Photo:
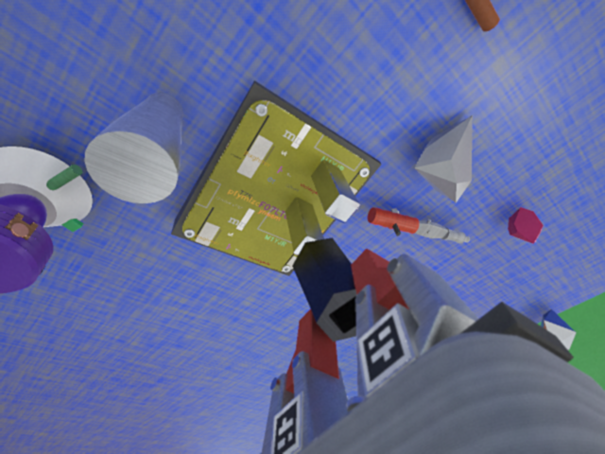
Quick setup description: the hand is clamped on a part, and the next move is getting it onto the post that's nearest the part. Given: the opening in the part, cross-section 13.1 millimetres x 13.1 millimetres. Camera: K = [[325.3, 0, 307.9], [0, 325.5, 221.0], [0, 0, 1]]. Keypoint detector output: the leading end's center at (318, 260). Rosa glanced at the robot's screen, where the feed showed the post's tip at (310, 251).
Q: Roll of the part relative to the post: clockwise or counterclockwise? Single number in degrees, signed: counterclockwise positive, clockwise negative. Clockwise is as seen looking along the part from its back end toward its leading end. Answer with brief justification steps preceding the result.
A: Across its leading end, its midline runs from (299, 274) to (338, 246)
Matched to the post, that would run from (306, 279) to (331, 240)
So it's rolled about 26° clockwise
Final answer: -26

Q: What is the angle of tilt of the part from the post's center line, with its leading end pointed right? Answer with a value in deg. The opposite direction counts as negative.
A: -8

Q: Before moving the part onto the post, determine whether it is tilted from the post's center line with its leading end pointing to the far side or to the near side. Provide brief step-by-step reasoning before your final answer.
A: If it were straight, the part would be seen about 45° from end-on
It's seen about 37° from end-on
Its back end leans 45 - 37 = 8° to the near side, so its leading end points to the far side
Final answer: Far side

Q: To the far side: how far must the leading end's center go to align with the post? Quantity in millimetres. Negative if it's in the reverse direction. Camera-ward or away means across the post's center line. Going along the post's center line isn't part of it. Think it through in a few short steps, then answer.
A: Leading end at (318, 260), post at (310, 251)
Gap along the axis ≈ 10.9 mm
Pushed straight on, it lands at (314, 245)
Its miss has a component of 4.8 px to the near side
Scale that way ≈ 1.47 px/mm
Offset = 4.8 / 1.47 = 3.3 mm
Final answer: 3.3

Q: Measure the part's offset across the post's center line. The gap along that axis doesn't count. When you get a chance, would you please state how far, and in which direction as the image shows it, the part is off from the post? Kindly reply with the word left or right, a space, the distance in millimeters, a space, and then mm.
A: right 2.6 mm

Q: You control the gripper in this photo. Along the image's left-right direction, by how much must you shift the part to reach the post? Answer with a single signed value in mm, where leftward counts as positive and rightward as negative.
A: +2.6 mm

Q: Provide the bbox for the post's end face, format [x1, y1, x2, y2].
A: [296, 240, 324, 261]

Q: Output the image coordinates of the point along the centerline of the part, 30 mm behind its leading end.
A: (342, 300)

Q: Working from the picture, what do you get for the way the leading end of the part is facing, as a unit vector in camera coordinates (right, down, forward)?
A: [-0.28, -0.42, 0.87]

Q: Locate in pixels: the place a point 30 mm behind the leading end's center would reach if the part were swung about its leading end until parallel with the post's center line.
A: (334, 311)
